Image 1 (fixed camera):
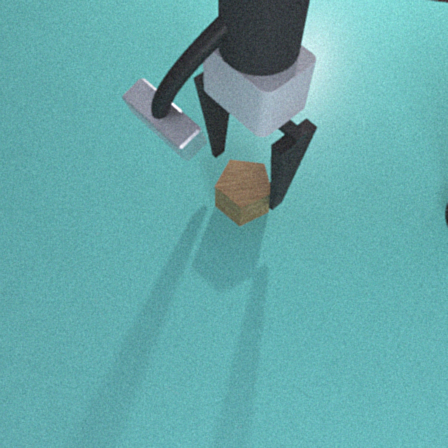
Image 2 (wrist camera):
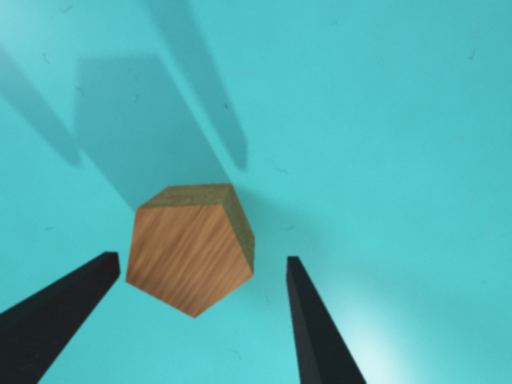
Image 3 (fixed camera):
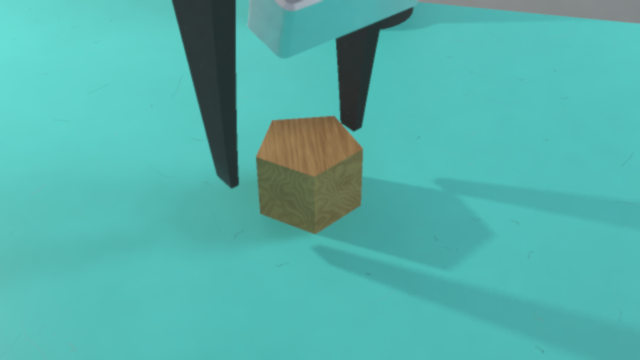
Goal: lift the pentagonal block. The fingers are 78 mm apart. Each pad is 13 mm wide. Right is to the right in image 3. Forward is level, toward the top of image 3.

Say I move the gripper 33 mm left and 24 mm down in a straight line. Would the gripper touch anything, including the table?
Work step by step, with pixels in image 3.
Path of the gripper's tip: (292, 153) to (234, 187)
Height above the table: 31 mm to 7 mm
After 10 mm, a finger hits the pentagonal block at (334, 137).
Answer: Yes
